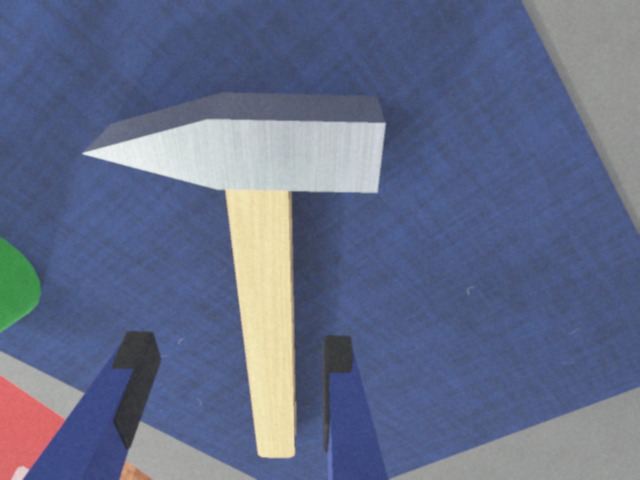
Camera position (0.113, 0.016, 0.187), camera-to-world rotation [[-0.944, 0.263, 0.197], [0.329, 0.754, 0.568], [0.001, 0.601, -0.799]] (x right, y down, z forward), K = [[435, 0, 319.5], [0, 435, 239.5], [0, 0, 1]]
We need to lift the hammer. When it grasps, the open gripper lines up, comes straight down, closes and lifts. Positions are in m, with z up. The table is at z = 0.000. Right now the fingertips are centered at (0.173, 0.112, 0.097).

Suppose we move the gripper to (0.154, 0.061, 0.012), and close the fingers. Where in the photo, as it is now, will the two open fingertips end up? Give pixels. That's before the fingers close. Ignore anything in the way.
(195, 85) and (326, 90)

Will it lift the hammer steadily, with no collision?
No
